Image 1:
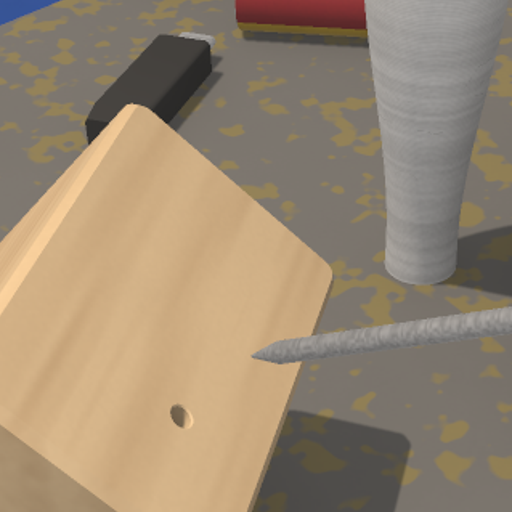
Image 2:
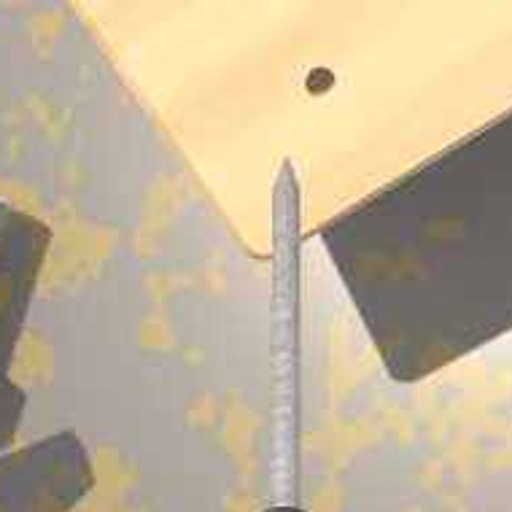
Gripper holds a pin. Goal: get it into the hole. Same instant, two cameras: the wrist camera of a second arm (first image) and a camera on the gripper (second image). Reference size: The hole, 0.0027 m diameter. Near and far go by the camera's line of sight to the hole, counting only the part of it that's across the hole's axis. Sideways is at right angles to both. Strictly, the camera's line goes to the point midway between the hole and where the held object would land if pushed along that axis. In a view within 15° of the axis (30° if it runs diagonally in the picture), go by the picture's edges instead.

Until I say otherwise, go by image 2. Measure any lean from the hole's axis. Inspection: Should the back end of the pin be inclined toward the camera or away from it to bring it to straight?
The back end should be inclined 23° toward the camera.
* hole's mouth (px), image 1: (181, 416)
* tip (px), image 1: (252, 356)
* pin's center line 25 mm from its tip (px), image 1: (468, 326)
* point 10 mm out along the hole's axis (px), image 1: (237, 373)
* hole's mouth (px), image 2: (321, 84)
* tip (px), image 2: (286, 158)
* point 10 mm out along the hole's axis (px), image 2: (323, 127)
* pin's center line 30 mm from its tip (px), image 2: (285, 464)
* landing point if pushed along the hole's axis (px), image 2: (285, 87)
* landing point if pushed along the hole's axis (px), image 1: (163, 426)
